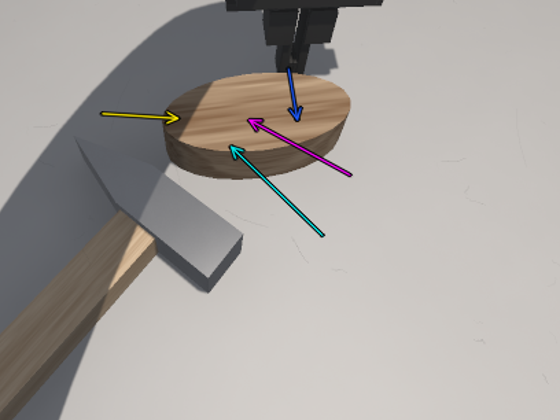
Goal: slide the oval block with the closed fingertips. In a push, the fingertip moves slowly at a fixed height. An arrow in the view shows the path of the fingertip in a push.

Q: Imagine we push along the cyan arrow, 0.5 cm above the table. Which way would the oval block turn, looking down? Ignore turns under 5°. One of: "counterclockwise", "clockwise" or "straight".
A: clockwise
